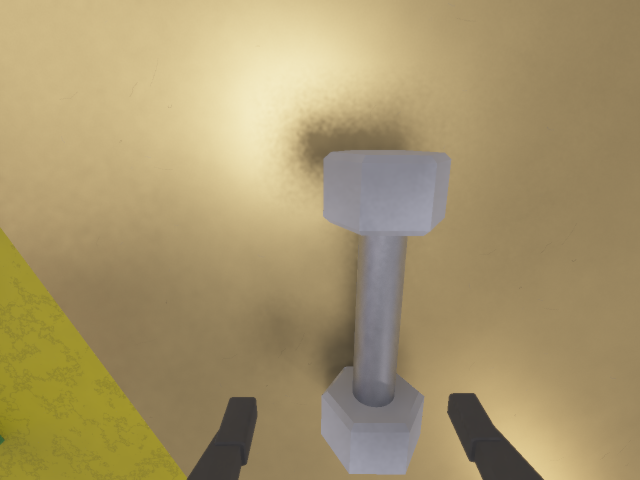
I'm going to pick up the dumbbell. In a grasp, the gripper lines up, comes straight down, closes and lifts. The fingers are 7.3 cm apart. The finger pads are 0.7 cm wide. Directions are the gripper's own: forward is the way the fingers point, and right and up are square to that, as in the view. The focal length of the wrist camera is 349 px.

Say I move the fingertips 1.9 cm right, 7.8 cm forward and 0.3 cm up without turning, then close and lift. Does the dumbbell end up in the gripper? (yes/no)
yes

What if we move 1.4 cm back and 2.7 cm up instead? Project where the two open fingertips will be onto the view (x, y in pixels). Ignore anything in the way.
[242, 370] and [469, 366]

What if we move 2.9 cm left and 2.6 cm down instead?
[190, 460] and [370, 457]

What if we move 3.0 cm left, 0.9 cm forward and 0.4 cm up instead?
[185, 383] and [365, 379]
